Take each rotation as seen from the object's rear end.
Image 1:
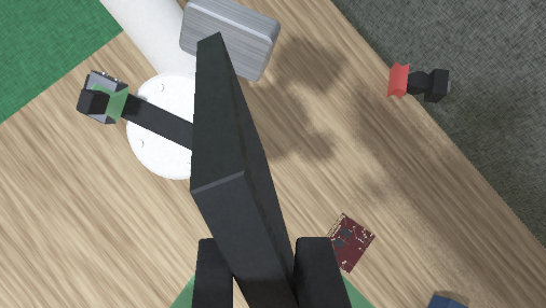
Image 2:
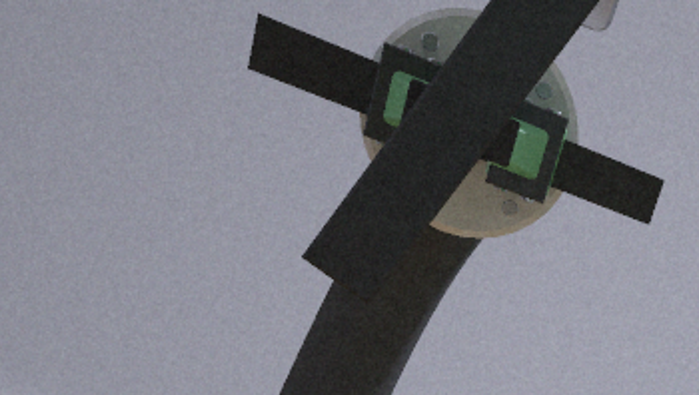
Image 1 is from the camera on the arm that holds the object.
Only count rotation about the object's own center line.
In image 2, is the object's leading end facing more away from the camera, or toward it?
toward

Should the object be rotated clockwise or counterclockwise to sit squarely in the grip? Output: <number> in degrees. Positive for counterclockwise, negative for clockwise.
-21
